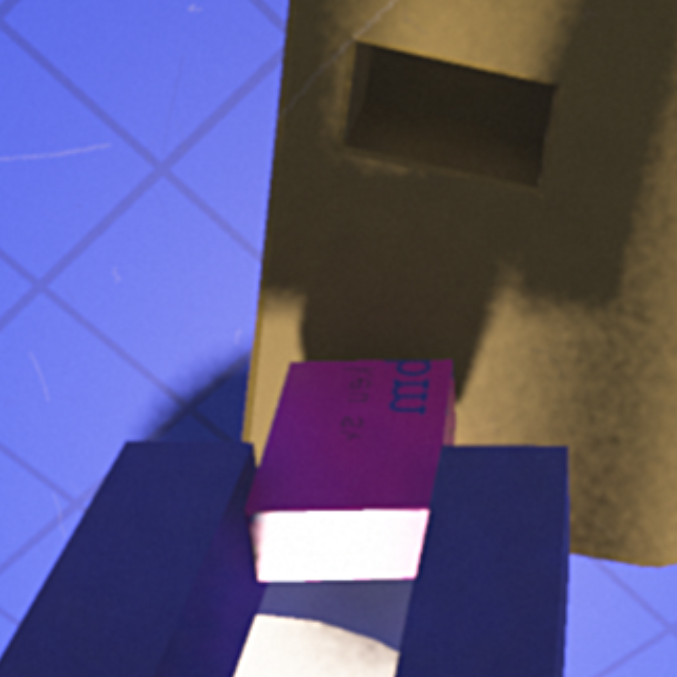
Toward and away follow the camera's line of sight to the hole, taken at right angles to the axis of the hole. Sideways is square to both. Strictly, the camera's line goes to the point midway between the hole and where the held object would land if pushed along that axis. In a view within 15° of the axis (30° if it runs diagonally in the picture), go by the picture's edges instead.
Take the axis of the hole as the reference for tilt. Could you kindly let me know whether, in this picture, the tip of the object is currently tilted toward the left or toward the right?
The tip is tilted toward the left.
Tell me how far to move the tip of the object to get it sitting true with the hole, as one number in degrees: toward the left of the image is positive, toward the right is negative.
-3.2°
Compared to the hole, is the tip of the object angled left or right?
Left.
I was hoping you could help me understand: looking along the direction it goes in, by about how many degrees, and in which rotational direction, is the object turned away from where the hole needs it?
12.2° counterclockwise
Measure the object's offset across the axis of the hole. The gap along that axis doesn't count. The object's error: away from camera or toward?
Away from the camera.
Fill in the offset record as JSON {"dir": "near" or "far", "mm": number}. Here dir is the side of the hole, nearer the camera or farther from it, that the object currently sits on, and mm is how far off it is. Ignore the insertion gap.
{"dir": "far", "mm": 35}
